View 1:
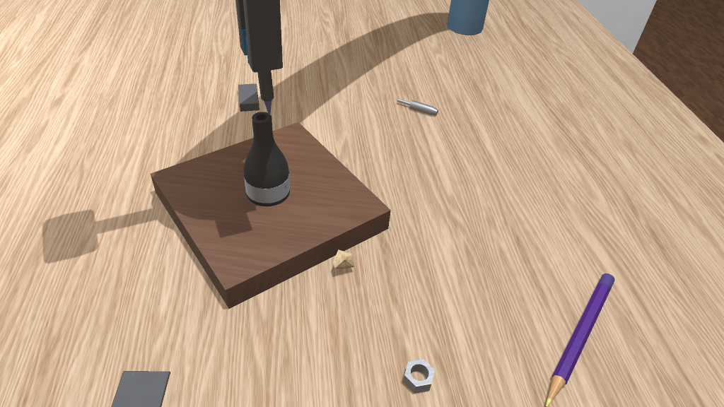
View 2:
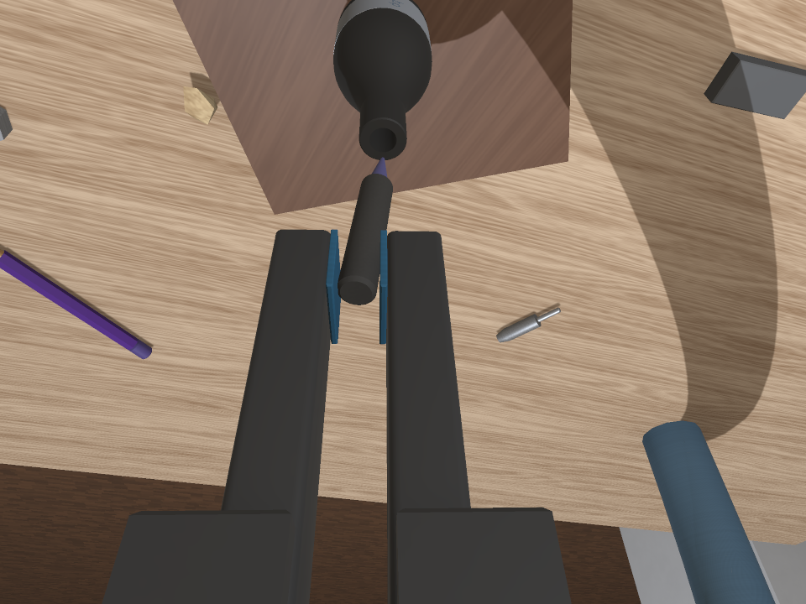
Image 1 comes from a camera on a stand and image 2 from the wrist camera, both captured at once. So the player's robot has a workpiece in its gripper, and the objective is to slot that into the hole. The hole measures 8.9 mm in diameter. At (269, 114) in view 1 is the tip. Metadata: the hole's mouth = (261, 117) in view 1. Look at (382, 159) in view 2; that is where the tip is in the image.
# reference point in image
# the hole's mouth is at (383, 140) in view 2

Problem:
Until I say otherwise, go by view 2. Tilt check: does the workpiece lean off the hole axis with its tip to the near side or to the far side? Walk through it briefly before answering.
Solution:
Tip at (382, 159)
50 mm back along its center line: (363, 254)
If it were straight, that would be at (382, 263)
The difference has a component of 8.2 px to the near side
At about 2.74 px/mm, that's 8.2 / 2.74 = 3.0 mm
Its tail end leans asin(3.0 / 50) = 3° that way, so its tip points to the far side
Answer: Far side
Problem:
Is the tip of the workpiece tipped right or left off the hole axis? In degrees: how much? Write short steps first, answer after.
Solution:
Tip at (382, 159)
50 mm back along its center line: (363, 254)
If it were straight, that would be at (382, 263)
The difference has a component of 18.8 px left
At about 3.74 px/mm, that's 18.8 / 3.74 = 5.0 mm
Its tail end leans asin(5.0 / 50) = 6° that way, so its tip points right
Answer: Right, 6°
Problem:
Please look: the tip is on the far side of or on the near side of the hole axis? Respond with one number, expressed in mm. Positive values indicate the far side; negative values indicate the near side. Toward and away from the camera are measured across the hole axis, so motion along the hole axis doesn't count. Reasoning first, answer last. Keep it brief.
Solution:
View 2: tip at (382, 159), hole at (383, 140)
View 1: tip at (269, 114), hole at (261, 117)
Let g be the gap along the axis, d the offset away from view 2's camera, and s the offset to the right in view 2
s ≈ -0.1 mm
In view 2 it looks 6.0 mm out along the axis: 0.51 g + 0.86 d = 6.0
In view 1 it looks 1.6 mm out along the axis: 0.83 g + 0.12 d + 0.55 s = 1.6
Solving: g = 1.1 mm, d = 6.3 mm
Answer: +6.3
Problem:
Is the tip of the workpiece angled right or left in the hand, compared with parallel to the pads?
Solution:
Right
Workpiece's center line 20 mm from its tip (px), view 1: (267, 94)
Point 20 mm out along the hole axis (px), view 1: (259, 95)
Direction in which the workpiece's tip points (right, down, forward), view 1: [-0.04, 0.65, 0.76]
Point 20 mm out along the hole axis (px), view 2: (383, 176)
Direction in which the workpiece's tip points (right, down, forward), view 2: [0.07, -0.69, 0.72]
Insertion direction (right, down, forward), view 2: [-0.03, -0.74, 0.68]
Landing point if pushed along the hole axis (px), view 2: (382, 157)
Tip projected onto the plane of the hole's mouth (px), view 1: (269, 115)
